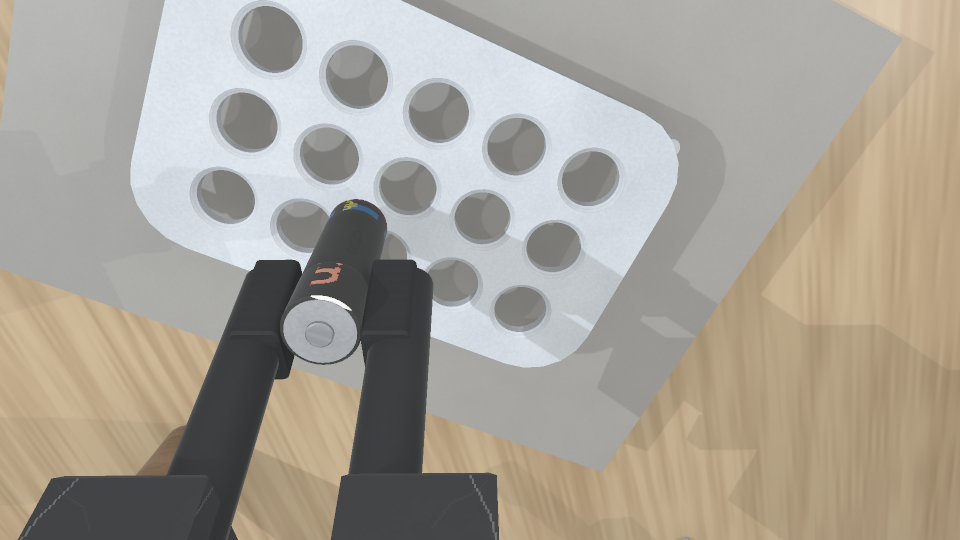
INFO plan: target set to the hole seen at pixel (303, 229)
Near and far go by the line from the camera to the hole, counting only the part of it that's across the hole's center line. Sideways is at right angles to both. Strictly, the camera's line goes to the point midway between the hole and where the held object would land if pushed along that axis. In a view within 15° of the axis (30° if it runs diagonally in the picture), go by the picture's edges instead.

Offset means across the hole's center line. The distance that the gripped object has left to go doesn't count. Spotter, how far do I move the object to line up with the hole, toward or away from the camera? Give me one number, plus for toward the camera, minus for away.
-13 mm
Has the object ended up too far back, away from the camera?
No
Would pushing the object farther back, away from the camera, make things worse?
No
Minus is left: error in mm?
12 mm
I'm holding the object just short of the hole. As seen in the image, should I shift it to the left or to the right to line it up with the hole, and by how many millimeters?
To the left, 12 mm
